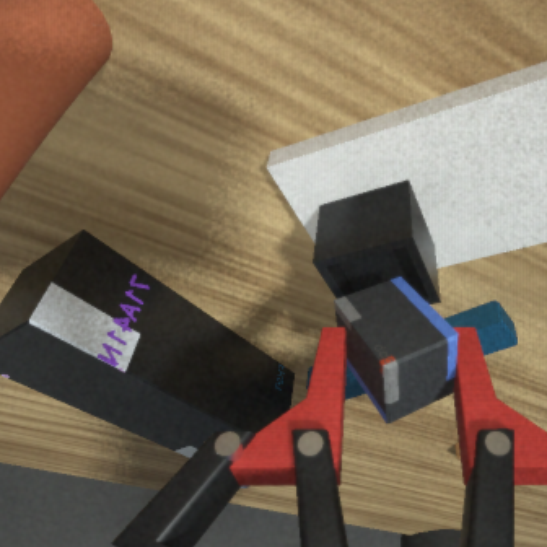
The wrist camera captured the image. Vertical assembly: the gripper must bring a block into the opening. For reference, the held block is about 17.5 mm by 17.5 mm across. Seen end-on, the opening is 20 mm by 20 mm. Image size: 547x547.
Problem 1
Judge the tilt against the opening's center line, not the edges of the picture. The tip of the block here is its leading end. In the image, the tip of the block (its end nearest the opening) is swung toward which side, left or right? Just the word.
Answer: left

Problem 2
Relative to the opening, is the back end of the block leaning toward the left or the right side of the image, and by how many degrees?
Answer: Toward the right side, 28 degrees

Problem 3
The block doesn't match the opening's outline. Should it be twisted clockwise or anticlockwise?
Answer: anticlockwise

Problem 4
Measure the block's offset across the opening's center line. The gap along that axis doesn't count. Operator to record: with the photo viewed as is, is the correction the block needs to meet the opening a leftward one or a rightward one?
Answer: Rightward

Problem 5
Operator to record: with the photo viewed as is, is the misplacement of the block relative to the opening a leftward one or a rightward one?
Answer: Leftward

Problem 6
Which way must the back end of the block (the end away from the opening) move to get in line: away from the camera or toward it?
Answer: Away from the camera

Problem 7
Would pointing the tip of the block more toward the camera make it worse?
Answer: No

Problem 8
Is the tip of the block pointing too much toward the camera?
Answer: No

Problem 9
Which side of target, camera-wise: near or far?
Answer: Far.

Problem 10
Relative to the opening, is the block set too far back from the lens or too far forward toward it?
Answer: Too far back from the lens, 4.3 mm.
